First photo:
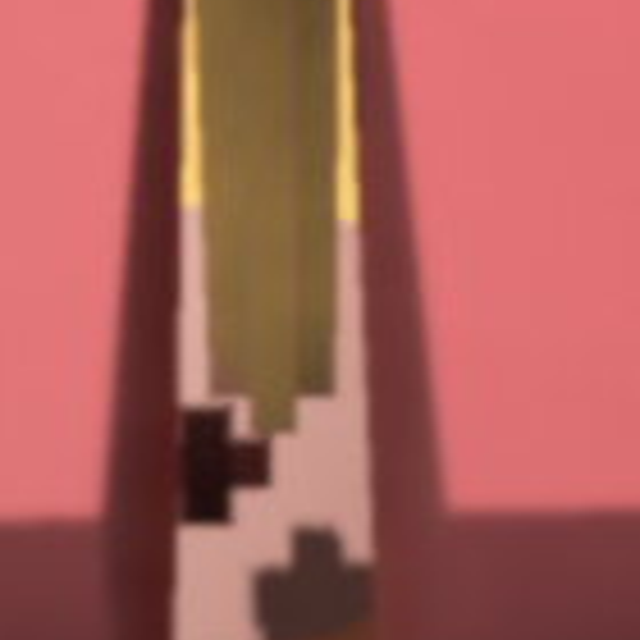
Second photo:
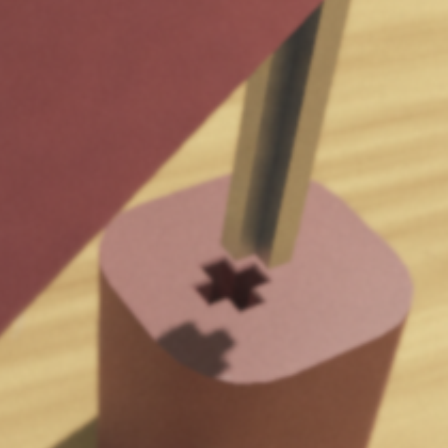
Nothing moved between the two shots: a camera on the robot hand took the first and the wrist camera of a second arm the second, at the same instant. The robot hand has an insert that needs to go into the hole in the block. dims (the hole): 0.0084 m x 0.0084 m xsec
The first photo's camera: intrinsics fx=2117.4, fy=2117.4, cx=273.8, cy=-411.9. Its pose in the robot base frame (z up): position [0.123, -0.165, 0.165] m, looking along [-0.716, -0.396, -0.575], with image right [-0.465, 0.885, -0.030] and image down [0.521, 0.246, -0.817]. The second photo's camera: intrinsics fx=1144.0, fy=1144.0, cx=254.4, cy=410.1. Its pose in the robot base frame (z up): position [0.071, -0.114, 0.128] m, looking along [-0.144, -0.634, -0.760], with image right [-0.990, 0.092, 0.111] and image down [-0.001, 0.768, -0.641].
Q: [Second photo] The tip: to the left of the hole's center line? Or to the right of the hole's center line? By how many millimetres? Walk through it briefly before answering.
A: Tip at (258, 245), hole at (231, 283)
Gap along the axis ≈ 10.1 mm
Pushed straight in, it lands at (248, 311)
Its miss has a component of 20.3 px to the right
Scale that way ≈ 8.64 px/mm
Offset = 20.3 / 8.64 = 2.3 mm
Final answer: right, 2.3 mm
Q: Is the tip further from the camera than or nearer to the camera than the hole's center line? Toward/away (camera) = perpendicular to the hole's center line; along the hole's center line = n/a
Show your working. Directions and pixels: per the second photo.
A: The second photo: tip at (258, 245), hole at (231, 283)
The first photo: tip at (272, 381), hole at (206, 464)
Let g be the gap along the axis, d the offset away from the second photo's camera, and s the offset to the right in the second photo
s ≈ 2.4 mm
In the second photo it looks 4.5 mm out along the axis: 0.73 g + 0.69 d - 0.01 s = 4.5
In the first photo it looks 4.6 mm across the axis (right is positive): -0.72 d + 0.7 s = 4.6
Solving: g = 10.0 mm, d = -4.1 mm
Final answer: nearer
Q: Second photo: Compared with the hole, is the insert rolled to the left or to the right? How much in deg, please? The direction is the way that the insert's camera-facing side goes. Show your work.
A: Across its tip, its midline runs from (230, 254) to (285, 235)
Matched to the hole, that would run from (230, 254) to (285, 235)
So it's rolled about 0°
Final answer: 0 degrees
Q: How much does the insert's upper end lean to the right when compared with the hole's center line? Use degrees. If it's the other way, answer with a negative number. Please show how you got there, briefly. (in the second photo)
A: Tip at (258, 245)
20 mm back along its center line: (288, 88)
If it were straight, that would be at (282, 86)
The difference has a component of 6.8 px to the right
At about 10.57 px/mm, that's 6.8 / 10.57 = 0.6 mm
Its upper end leans asin(0.6 / 20) = 2° that way, so its tip points to the left
Final answer: 2
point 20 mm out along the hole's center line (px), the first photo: (190, 275)
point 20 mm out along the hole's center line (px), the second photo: (250, 143)
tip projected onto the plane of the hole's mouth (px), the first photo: (276, 472)
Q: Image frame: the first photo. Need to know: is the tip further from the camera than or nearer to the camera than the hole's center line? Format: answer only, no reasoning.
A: nearer
